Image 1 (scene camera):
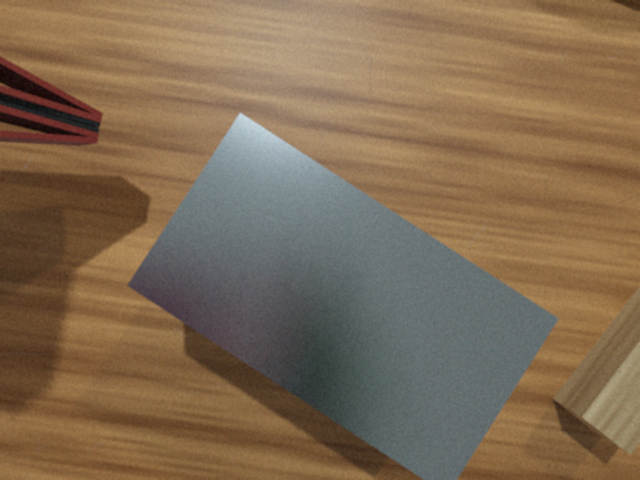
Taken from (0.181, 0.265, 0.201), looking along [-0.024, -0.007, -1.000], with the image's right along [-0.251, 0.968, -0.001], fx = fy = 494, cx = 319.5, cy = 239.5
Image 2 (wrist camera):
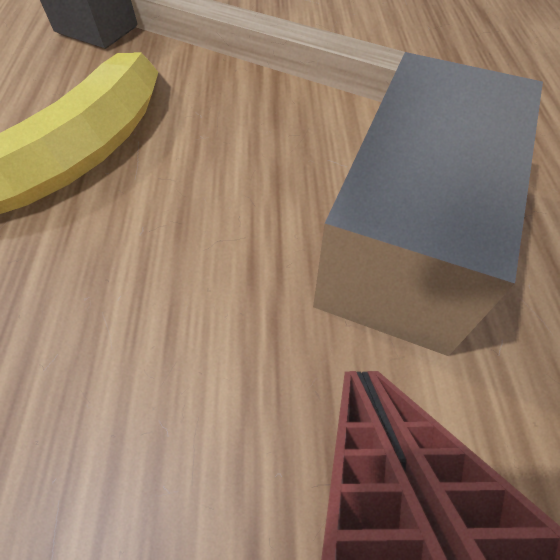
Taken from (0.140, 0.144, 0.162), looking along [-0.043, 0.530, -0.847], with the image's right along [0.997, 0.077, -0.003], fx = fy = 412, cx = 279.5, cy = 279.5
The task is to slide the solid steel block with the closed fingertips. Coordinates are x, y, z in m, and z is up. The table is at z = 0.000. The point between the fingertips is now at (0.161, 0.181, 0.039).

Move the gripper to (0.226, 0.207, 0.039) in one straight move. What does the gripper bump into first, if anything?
Nothing

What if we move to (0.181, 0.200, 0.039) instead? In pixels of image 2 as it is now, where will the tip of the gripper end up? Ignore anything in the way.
(419, 344)

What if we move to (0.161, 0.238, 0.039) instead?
(356, 245)

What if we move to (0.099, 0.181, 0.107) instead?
(52, 251)

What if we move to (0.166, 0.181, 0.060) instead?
(391, 375)
